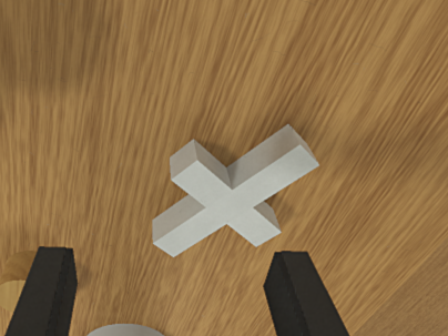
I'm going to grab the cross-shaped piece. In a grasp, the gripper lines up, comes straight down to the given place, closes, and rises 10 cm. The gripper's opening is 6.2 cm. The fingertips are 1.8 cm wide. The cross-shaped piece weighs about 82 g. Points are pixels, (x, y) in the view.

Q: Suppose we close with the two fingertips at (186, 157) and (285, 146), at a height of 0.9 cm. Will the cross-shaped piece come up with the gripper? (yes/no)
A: no
